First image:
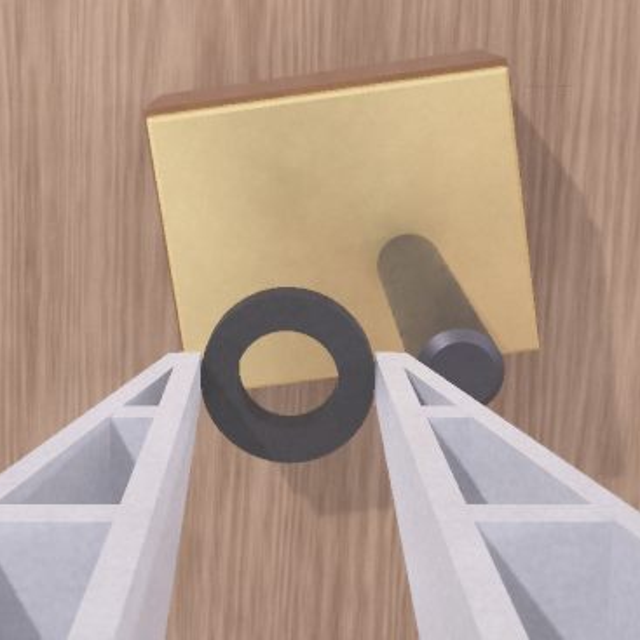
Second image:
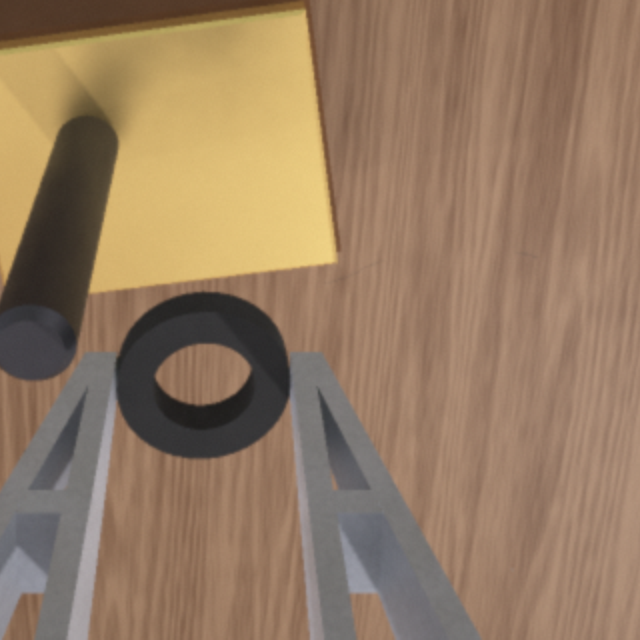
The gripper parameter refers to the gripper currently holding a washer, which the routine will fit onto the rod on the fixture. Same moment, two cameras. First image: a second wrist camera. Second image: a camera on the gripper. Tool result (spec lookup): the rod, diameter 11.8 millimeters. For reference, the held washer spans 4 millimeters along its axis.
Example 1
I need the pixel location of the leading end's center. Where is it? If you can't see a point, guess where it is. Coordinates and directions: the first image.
(288,368)
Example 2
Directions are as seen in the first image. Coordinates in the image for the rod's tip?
(461,375)
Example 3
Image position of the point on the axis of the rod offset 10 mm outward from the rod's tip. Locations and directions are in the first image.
(476,405)
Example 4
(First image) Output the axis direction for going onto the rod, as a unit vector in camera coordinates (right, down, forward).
[0.00, -0.14, 0.99]
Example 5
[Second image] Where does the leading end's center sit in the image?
(202,363)
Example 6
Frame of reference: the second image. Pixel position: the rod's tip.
(30,350)
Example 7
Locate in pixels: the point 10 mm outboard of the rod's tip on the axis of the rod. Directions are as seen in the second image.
(14,408)
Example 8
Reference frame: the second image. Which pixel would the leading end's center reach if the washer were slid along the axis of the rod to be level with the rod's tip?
(202,358)
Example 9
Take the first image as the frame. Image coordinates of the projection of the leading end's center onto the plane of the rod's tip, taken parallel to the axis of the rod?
(288,366)
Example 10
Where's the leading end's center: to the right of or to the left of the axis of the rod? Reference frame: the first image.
left
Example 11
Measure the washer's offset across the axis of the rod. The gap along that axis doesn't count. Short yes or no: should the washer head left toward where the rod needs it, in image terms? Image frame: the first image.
No
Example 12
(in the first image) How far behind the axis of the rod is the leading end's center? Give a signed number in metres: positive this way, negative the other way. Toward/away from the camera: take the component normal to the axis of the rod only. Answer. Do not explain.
-0.0068
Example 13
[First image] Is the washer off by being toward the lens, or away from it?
Toward the lens, 6.8 mm.
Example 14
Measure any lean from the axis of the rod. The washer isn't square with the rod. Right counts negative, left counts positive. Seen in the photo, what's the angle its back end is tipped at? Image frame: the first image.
3.4°
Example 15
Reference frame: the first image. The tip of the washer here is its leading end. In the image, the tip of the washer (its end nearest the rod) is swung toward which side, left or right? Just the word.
right
